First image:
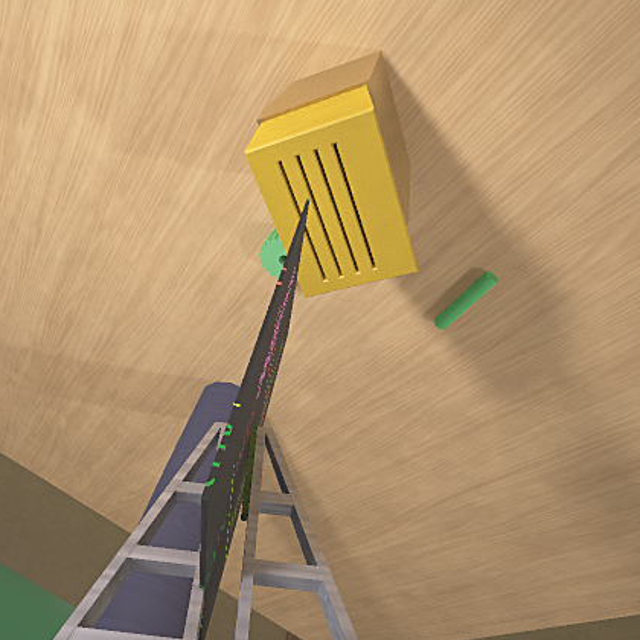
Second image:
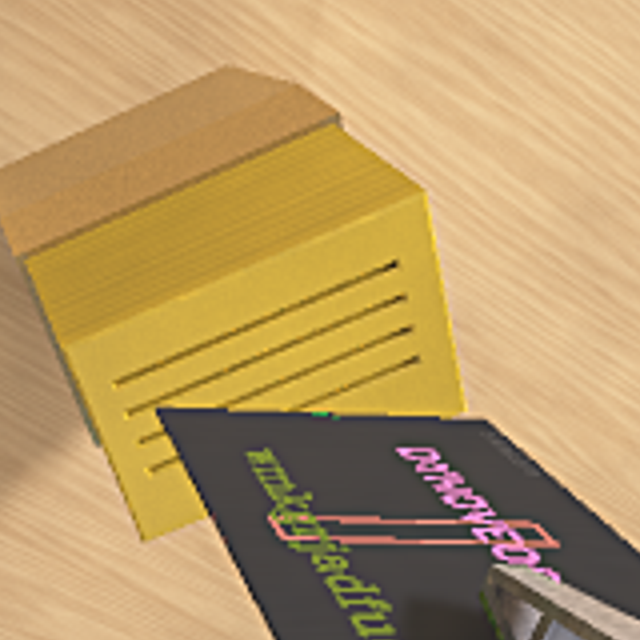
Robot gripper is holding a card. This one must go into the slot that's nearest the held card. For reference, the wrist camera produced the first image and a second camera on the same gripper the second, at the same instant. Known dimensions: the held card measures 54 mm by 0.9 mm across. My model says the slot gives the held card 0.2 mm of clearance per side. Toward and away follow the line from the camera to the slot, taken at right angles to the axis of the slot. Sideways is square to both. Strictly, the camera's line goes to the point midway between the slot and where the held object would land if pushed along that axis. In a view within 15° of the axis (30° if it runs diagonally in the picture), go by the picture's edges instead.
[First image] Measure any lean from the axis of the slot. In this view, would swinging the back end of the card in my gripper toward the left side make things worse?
Yes

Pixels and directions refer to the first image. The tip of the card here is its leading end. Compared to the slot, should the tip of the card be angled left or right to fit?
Left.

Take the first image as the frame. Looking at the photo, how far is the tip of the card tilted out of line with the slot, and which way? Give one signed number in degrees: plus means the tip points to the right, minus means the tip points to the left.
5°

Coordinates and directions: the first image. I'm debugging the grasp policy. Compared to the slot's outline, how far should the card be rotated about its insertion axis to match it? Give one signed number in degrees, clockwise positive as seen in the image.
-27°

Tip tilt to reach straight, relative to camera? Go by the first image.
3° away from the camera.

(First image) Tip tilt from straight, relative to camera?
3° toward the camera.

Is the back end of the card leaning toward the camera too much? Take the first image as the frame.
No
